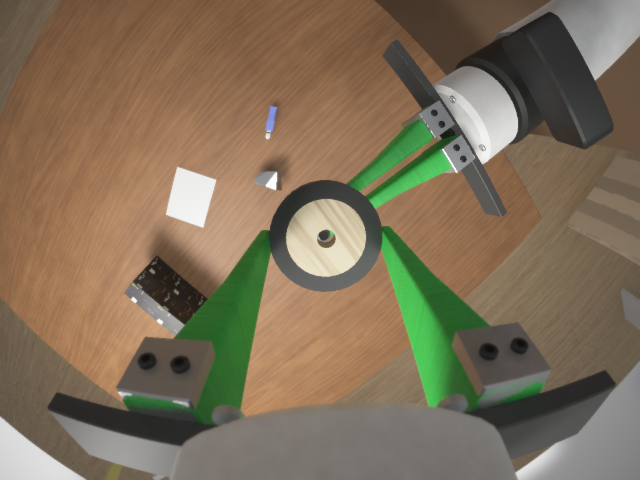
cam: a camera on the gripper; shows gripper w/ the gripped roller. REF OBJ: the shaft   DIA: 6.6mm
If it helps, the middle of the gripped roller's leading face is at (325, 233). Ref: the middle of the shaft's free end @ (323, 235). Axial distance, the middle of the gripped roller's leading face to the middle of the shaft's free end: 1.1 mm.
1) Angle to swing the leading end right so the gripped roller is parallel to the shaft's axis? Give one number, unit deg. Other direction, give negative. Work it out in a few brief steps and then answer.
Leading end at (325, 233)
10 mm back along its center line: (326, 238)
If it were straight, that would be at (325, 237)
The difference has a component of 0.6 px right
At about 2.19 px/mm, that's 0.6 / 2.19 = 0.3 mm
Its tail end leans asin(0.3 / 10) = 2° that way, so its leading end points left
Answer: 2
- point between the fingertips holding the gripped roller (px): (325, 236)
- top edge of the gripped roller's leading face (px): (325, 179)
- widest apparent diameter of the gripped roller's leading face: 106 px
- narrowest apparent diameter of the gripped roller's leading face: 102 px
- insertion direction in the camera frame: [0.00, -0.22, 0.98]
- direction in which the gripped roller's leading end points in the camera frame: [-0.03, -0.24, 0.97]
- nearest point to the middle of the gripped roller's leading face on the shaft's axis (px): (323, 236)
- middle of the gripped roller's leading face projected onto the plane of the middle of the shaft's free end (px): (325, 233)
